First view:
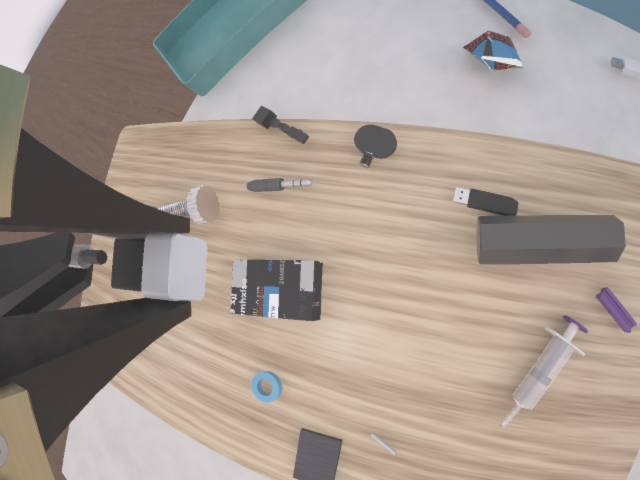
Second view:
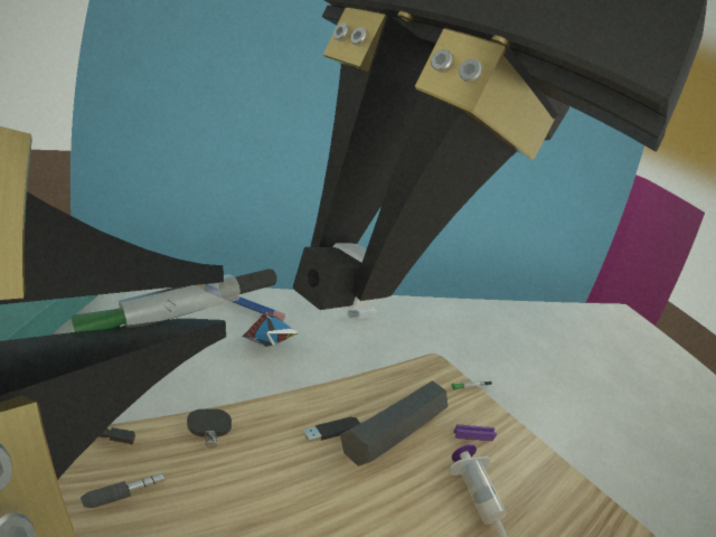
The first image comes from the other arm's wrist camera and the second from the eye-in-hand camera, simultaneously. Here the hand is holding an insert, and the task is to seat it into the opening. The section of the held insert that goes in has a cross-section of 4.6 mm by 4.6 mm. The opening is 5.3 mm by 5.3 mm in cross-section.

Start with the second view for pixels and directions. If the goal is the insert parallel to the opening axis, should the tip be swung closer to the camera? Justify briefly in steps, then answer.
If it were straight, the insert would be seen about 53° from end-on
It's seen about 61° from end-on
Its rear end leans 61 - 53 = 8° farther from the camera, so its tip points closer to the camera
Answer: No

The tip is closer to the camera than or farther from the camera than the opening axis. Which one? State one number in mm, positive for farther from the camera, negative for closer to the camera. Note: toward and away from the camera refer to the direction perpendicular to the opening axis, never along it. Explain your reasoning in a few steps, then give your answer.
The second view: tip at (272, 276), opening at (312, 278)
The first view: tip at (102, 257), opening at (129, 265)
Let g be the gap along the axis, d the offset away from the second view's camera, and s the offset downward in the second view
s ≈ -1.0 mm
In the second view it looks 11.3 mm out along the axis: 0.74 g + 0.68 d = 11.3
In the first view it looks 9.7 mm out along the axis: 0.71 g - 0.36 d - 0.6 s = 9.7
Solving: g = 13.7 mm, d = 1.7 mm
Answer: 1.7

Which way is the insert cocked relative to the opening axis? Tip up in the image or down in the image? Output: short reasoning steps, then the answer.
Tip at (272, 276)
50 mm back along its center line: (96, 322)
If it were straight, that would be at (94, 284)
The difference has a component of 39.5 px down in the image
At about 4.49 px/mm, that's 39.5 / 4.49 = 8.8 mm
Its rear end leans asin(8.8 / 50) = 10° that way, so its tip points up in the image
Answer: Up
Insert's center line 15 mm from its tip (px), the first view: (83, 256)
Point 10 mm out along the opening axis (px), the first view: (108, 264)
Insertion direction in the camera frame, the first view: [0.97, 0.00, -0.23]
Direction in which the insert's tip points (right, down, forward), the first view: [0.90, -0.01, -0.44]
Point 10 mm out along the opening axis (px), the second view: (287, 279)
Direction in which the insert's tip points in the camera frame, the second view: [0.72, -0.20, 0.66]
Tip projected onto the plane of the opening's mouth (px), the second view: (308, 275)
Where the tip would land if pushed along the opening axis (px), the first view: (129, 258)
